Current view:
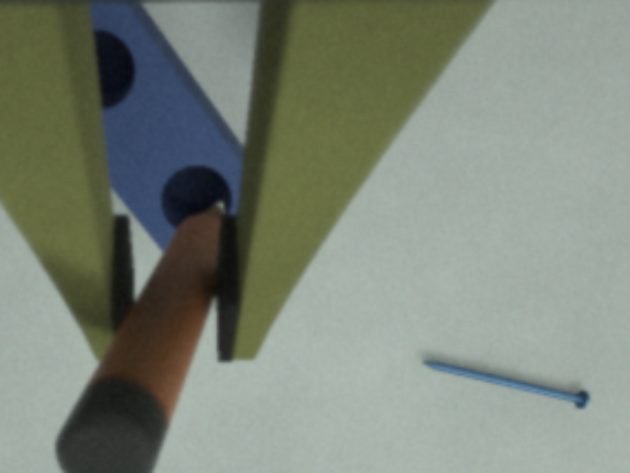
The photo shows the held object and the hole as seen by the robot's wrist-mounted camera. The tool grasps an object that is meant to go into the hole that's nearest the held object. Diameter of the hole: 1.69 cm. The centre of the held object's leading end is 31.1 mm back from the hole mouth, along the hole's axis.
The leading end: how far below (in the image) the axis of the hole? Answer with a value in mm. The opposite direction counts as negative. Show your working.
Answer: Leading end at [220, 204], hole at [196, 201]
Gap along the axis ≈ 31.1 mm
Pushed straight in, it lands at [213, 168]
Its miss has a component of 32.9 px up in the image
Scale that way ≈ 4.21 px/mm
Offset = 32.9 / 4.21 = 7.8 mm
So: -7.8
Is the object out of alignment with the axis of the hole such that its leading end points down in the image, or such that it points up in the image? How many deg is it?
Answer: 1° up
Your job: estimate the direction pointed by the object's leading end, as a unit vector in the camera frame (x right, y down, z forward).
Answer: [0.20, -0.44, 0.88]
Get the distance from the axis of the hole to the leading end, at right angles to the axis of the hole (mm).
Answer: 8.7
